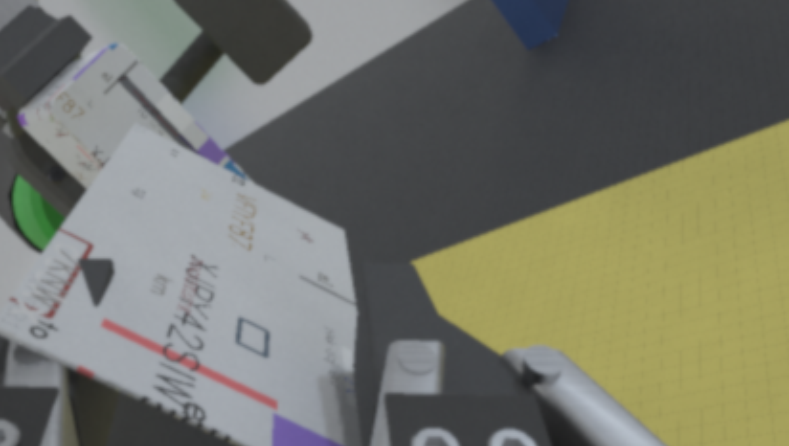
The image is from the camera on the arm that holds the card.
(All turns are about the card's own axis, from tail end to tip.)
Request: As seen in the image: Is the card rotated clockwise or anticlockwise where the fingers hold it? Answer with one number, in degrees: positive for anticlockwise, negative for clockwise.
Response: -28.1
